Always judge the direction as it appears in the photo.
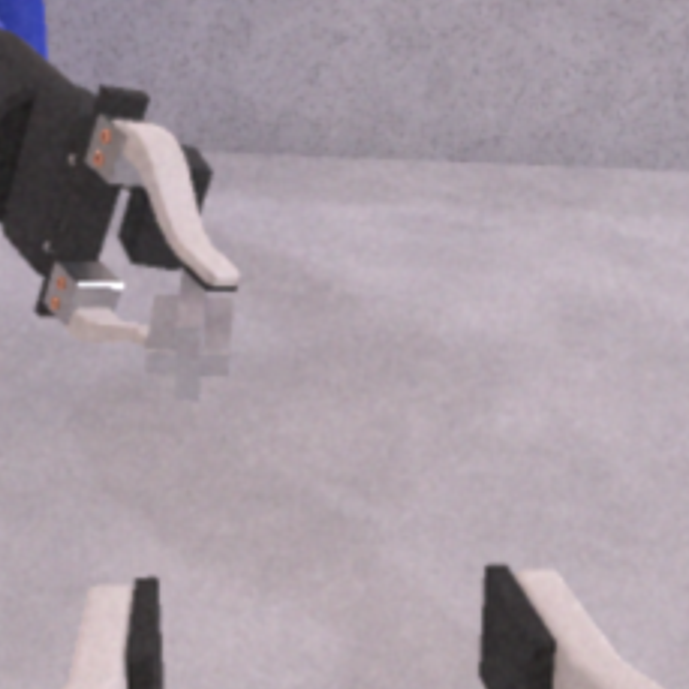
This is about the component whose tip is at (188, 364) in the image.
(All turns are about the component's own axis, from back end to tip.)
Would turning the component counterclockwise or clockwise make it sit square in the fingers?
Clockwise
